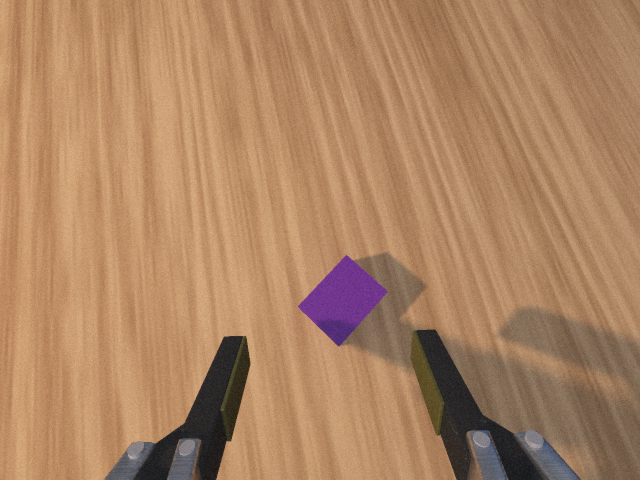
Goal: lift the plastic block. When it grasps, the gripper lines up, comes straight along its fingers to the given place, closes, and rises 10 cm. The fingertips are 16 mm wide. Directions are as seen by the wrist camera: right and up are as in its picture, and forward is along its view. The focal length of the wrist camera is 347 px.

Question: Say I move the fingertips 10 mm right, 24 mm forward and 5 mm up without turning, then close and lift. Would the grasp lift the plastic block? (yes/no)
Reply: no

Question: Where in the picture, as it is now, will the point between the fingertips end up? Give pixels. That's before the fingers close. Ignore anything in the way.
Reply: (348, 323)

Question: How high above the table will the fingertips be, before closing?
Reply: 22 mm

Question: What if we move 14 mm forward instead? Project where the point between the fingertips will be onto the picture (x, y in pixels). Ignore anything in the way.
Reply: (328, 338)

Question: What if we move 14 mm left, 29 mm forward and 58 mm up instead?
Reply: (301, 220)
